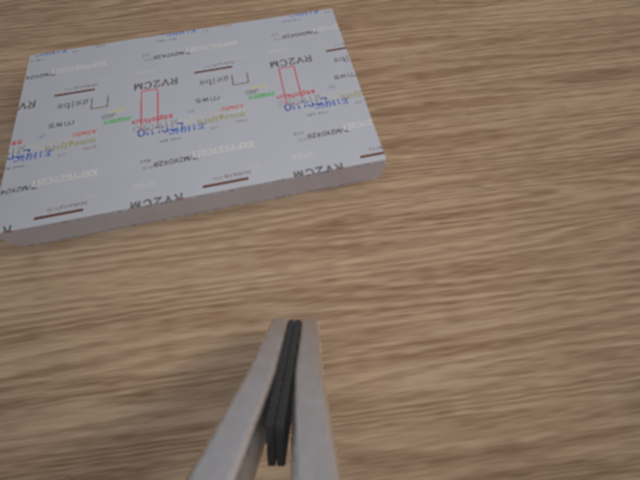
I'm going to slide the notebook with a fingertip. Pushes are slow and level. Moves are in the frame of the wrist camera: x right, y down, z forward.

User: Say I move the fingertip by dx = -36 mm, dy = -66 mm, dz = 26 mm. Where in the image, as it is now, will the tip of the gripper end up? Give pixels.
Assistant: (216, 159)

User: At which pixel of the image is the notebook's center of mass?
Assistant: (196, 113)

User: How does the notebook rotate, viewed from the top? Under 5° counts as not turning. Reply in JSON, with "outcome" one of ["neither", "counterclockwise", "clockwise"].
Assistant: {"outcome": "neither"}

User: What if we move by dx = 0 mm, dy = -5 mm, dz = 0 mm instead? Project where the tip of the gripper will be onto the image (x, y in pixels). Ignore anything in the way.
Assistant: (295, 318)

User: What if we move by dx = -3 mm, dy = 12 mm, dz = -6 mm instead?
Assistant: (283, 379)

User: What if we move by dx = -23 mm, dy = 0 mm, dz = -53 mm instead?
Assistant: (106, 451)

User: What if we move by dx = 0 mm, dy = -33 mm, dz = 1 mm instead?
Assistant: (294, 235)
